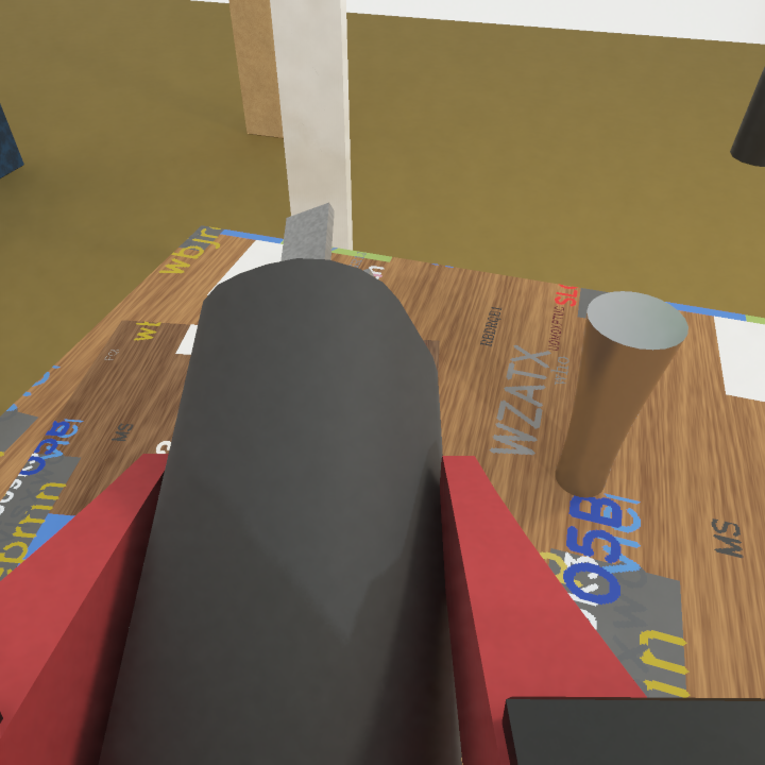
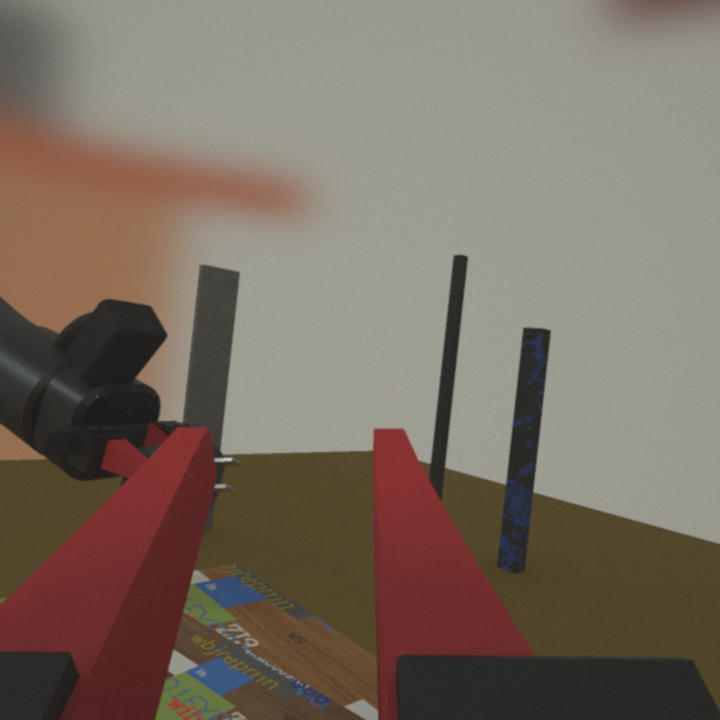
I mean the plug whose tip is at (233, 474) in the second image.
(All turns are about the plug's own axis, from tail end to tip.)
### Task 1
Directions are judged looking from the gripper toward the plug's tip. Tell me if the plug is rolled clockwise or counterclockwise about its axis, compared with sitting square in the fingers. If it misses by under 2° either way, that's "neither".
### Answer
counterclockwise
